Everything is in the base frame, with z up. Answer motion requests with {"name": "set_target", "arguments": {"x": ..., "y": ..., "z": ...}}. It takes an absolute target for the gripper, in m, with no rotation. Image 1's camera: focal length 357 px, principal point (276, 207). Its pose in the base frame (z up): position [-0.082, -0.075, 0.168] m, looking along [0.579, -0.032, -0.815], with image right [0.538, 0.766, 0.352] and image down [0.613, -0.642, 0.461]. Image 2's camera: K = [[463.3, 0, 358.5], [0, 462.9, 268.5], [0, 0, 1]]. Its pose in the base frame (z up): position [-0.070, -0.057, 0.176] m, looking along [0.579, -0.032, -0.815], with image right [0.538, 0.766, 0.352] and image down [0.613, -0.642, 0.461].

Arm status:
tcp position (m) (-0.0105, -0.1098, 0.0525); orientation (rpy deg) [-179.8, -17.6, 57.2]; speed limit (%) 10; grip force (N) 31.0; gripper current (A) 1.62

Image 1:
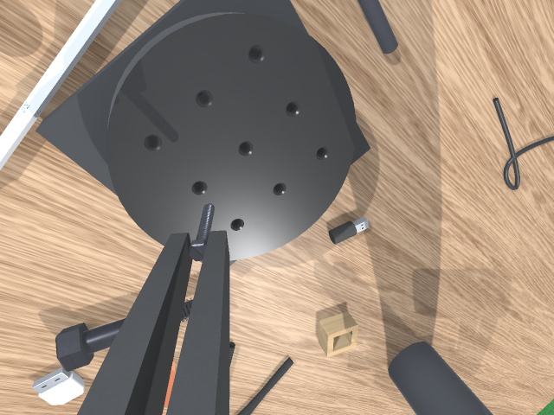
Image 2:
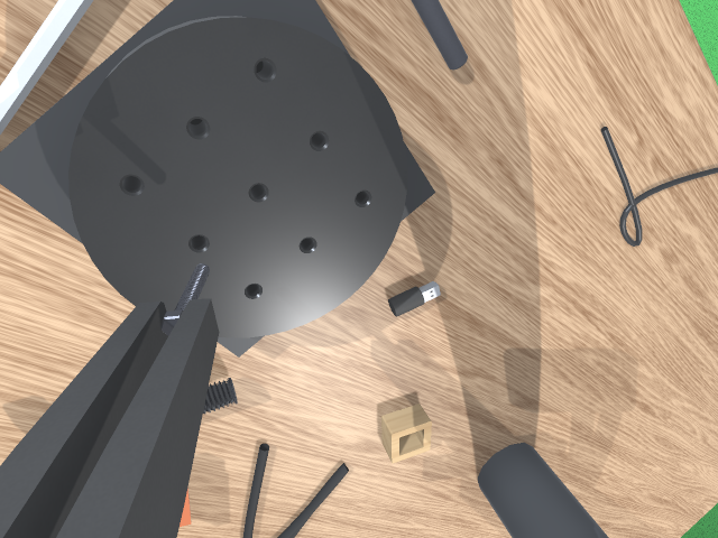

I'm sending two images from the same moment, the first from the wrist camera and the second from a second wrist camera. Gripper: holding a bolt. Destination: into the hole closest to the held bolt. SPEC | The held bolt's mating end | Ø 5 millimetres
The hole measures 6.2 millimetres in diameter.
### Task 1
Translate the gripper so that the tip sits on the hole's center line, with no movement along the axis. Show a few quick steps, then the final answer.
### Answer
Now at (-0.0105, -0.1098, 0.0525)
Move by (0.0024, -0.0015, 0.0000)
x: -0.0105 + 0.0024 = -0.0081
y: -0.1098 - 0.0015 = -0.1113
z: 0.0525 + 0.0000 = 0.0525
Final answer: {"name": "set_target", "arguments": {"x": -0.0081, "y": -0.1113, "z": 0.0525}}

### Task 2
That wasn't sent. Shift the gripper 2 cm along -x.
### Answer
{"name": "set_target", "arguments": {"x": -0.0305, "y": -0.1098, "z": 0.0525}}
